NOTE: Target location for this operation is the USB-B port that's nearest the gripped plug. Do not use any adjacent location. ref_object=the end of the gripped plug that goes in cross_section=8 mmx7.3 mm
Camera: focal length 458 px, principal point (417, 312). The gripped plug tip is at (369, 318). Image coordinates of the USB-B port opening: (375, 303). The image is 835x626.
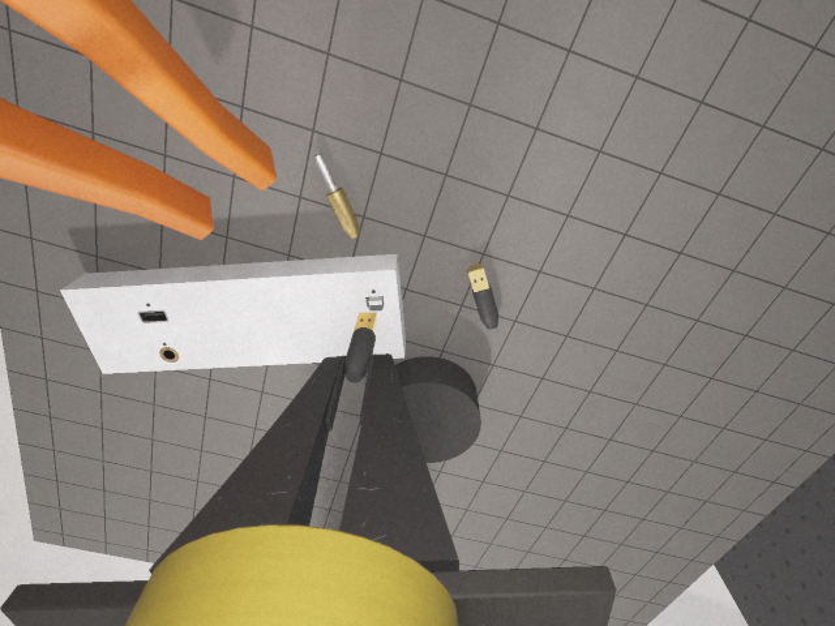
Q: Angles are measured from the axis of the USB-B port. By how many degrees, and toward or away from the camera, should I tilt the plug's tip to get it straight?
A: 9 degrees, away from the camera.
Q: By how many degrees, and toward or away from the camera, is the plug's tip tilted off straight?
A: 9 degrees, toward the camera.
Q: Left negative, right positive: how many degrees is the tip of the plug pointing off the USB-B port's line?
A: 2°
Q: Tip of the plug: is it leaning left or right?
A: Right.
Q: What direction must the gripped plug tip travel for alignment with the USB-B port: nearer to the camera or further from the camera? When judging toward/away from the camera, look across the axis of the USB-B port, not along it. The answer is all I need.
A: further
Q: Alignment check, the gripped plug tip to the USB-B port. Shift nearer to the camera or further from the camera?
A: further
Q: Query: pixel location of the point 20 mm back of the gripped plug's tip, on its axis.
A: (361, 348)
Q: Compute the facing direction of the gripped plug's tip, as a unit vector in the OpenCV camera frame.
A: [0.08, -0.62, 0.78]
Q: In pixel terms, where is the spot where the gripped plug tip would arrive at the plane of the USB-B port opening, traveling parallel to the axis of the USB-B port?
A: (373, 297)
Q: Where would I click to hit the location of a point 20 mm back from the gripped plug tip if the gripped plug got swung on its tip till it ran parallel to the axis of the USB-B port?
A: (364, 342)
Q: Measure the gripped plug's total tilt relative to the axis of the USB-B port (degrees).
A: 10
